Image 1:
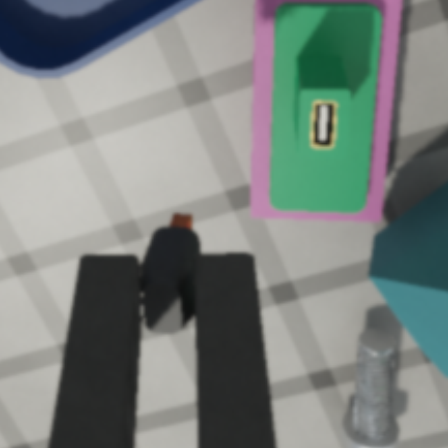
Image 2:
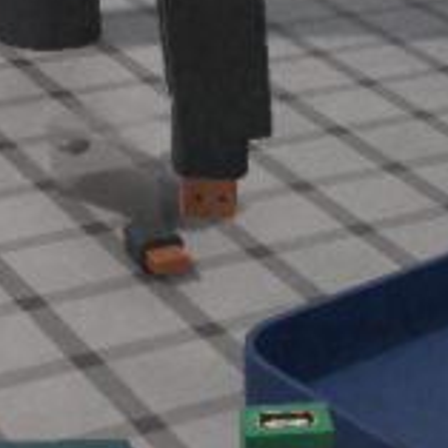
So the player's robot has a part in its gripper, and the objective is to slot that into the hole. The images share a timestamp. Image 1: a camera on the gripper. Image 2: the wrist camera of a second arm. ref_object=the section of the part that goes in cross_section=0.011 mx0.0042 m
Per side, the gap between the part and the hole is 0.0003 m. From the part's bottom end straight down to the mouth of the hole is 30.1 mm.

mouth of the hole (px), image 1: [323, 124]
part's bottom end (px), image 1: [184, 235]
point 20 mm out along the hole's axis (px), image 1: [331, 167]
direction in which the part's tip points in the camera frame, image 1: [0.17, -0.31, 0.94]
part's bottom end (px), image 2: [207, 215]
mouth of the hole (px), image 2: [285, 418]
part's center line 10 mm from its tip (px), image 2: [209, 164]
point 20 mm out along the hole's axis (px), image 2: [286, 329]
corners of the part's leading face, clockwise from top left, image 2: [179, 211], [232, 212], [235, 219], [182, 217]
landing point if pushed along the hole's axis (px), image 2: [213, 349]
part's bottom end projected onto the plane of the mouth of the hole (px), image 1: [193, 163]
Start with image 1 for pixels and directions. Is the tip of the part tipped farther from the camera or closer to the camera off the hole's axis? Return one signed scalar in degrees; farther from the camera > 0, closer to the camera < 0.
5
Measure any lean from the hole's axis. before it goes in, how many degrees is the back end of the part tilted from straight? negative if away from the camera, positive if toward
+5°
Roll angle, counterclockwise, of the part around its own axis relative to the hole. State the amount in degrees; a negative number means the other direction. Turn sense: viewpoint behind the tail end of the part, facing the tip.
3
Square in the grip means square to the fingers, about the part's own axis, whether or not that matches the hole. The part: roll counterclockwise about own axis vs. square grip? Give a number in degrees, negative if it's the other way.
2
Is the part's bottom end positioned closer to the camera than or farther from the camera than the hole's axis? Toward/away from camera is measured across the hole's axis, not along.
farther
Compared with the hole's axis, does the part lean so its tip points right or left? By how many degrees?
right, 4°
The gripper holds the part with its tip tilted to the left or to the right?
The tip is tilted to the right.
